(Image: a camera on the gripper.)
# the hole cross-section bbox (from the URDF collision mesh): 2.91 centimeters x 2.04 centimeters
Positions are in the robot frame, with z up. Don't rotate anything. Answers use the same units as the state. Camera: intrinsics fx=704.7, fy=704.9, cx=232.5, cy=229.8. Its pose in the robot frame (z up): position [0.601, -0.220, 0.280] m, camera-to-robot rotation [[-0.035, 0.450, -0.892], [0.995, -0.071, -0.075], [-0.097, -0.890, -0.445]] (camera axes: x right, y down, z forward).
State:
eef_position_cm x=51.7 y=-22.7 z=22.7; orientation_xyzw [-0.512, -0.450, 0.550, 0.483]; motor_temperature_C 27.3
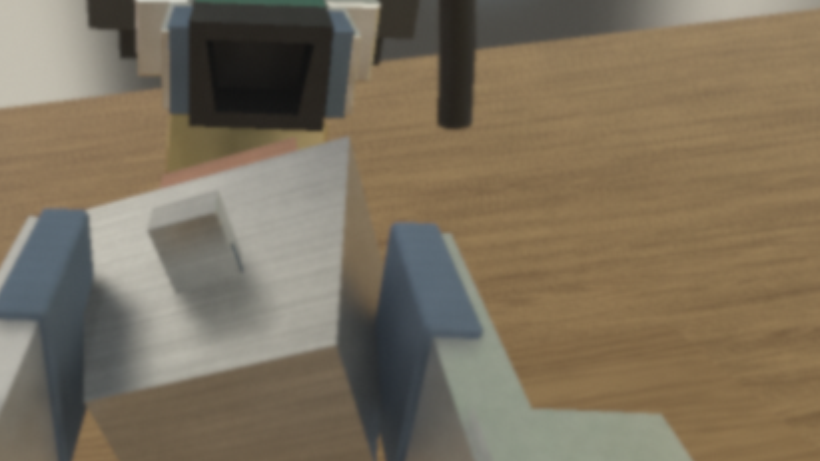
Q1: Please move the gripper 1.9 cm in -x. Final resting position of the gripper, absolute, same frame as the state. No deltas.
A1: x=49.8 y=-22.7 z=22.7
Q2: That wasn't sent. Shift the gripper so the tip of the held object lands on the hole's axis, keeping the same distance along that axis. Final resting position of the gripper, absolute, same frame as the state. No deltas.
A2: x=51.7 y=-22.4 z=22.6
